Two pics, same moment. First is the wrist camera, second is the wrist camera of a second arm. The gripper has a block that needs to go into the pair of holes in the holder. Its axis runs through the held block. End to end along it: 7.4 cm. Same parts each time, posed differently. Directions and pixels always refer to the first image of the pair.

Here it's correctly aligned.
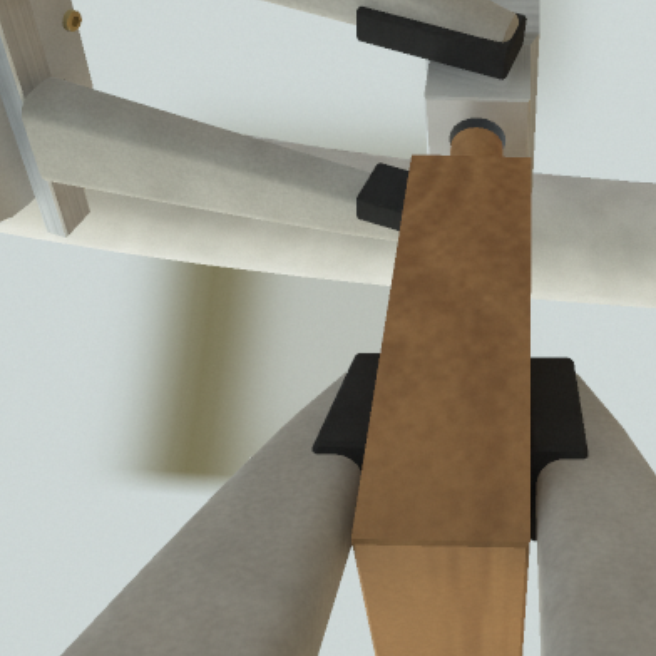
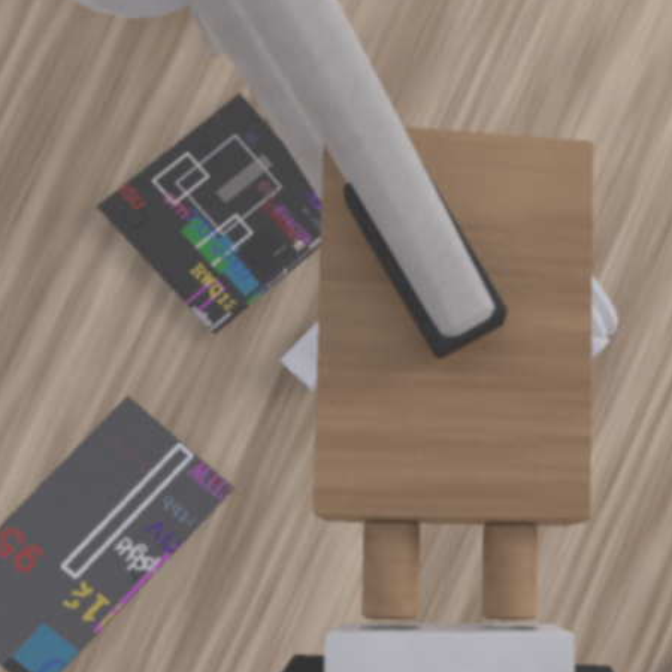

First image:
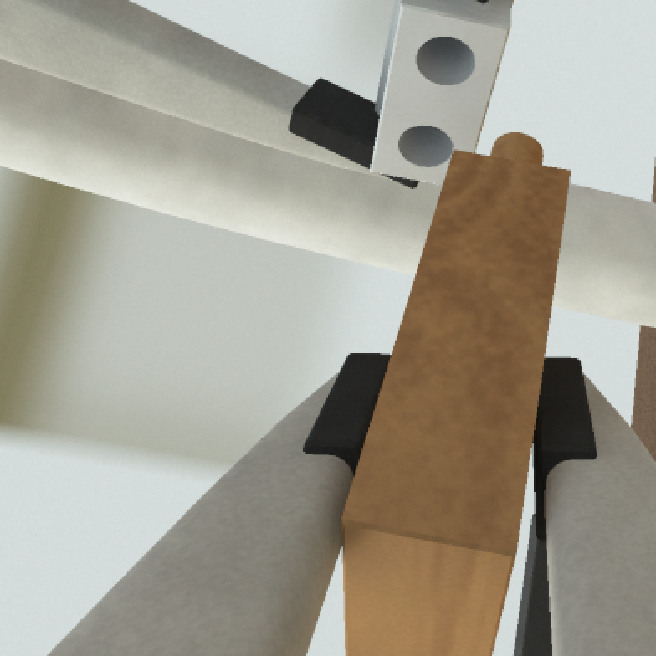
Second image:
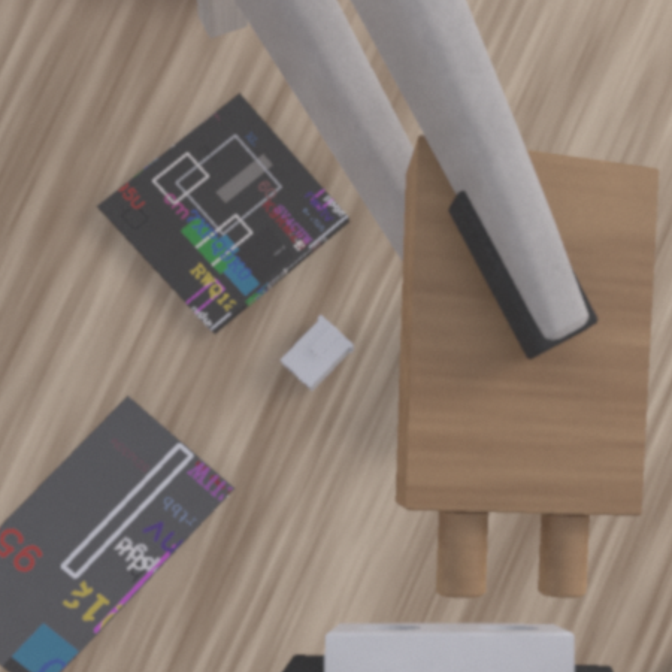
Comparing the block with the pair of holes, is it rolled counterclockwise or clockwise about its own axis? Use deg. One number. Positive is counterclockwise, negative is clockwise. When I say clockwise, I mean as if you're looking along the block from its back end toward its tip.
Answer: 7.4
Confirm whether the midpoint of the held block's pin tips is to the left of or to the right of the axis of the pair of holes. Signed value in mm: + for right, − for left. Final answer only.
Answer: 14
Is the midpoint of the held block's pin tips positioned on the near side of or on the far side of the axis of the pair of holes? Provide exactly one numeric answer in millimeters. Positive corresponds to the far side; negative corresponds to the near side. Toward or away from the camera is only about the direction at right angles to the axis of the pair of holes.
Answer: 14

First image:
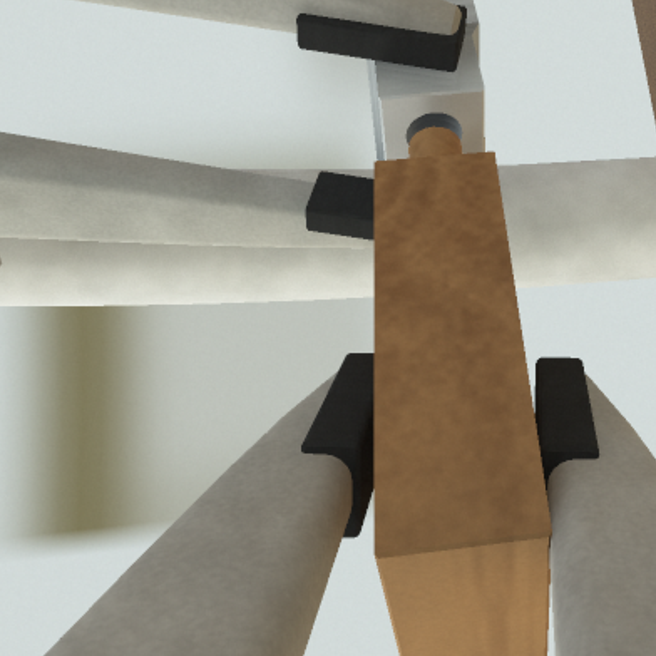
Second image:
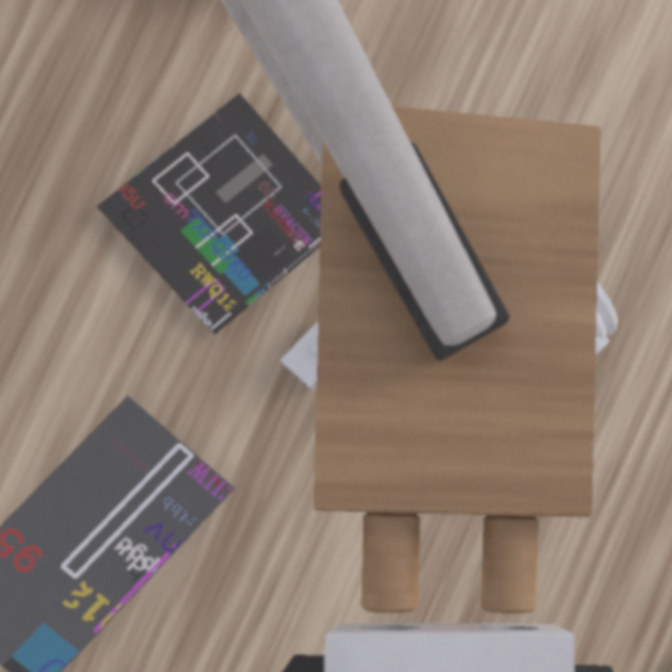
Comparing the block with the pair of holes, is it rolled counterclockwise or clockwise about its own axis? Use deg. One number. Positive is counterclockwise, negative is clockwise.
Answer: 1.8
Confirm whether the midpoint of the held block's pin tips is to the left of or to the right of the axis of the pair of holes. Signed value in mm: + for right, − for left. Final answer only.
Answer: 0
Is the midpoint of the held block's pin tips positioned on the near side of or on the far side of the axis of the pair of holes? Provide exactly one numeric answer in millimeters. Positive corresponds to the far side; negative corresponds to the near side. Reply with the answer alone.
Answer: 0

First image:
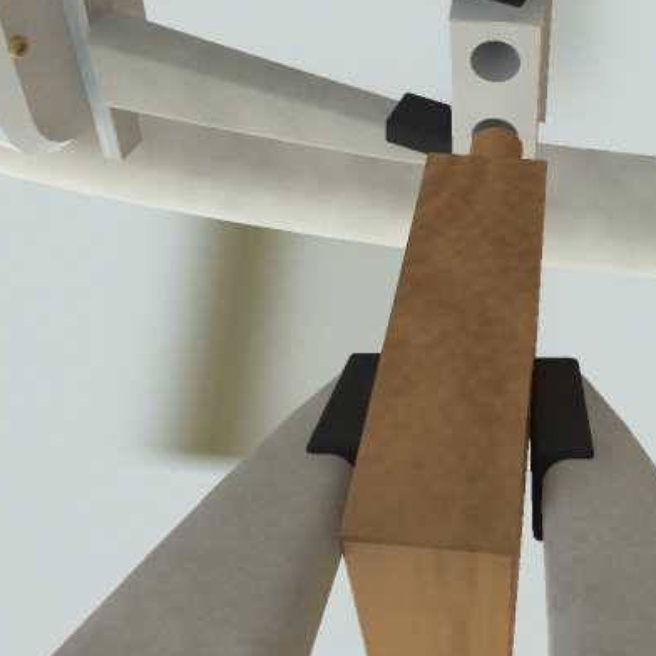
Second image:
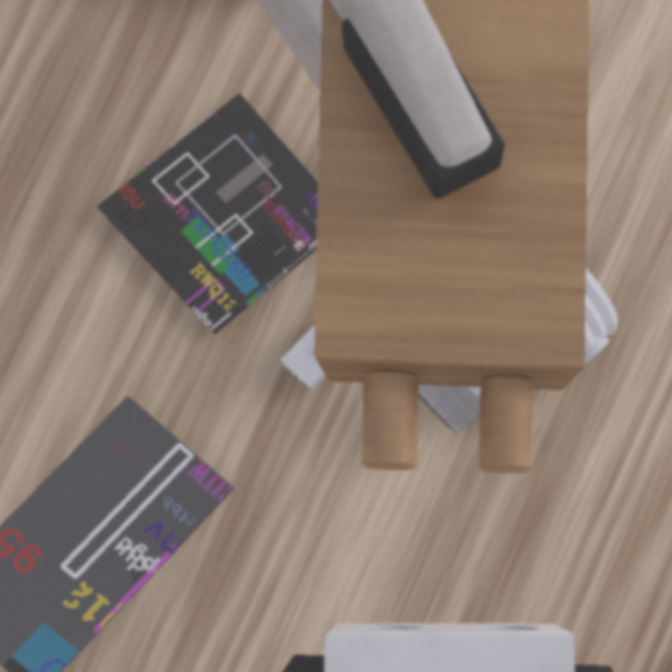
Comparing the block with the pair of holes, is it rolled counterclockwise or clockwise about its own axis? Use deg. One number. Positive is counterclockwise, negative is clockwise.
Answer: 0.0
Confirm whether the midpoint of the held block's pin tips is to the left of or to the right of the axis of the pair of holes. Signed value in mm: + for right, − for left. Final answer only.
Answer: 2
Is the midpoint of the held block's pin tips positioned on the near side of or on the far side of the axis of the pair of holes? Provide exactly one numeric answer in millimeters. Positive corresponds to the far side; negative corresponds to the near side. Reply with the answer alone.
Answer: -1
